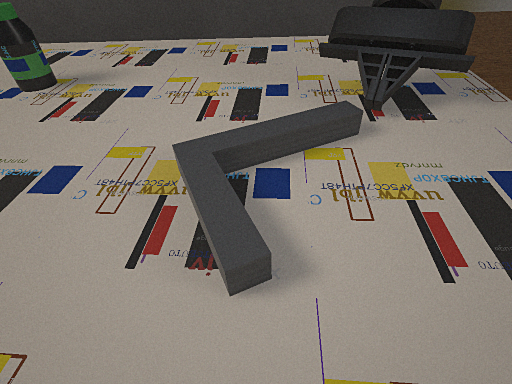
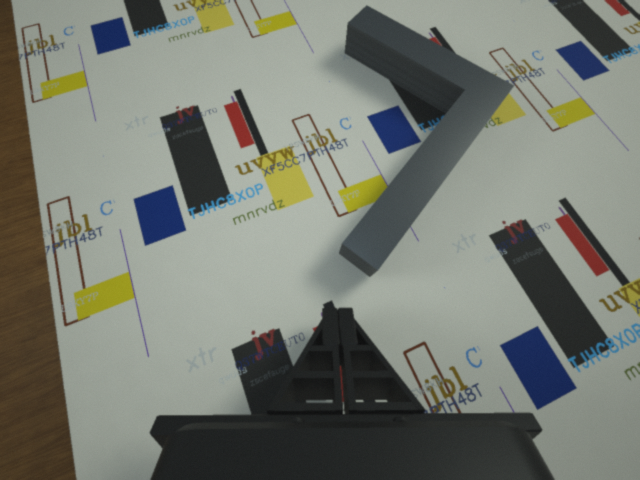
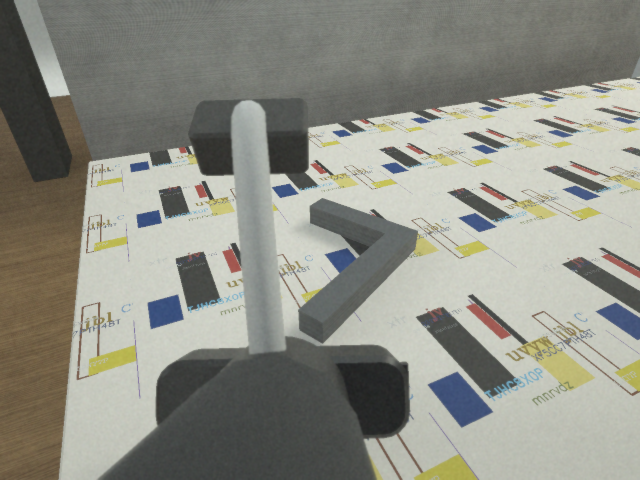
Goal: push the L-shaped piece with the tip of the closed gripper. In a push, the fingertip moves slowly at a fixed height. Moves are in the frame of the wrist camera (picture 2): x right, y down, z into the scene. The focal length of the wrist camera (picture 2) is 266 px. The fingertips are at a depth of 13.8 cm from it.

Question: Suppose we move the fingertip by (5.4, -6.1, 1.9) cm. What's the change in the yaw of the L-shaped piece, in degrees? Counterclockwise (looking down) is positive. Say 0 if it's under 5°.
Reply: 11
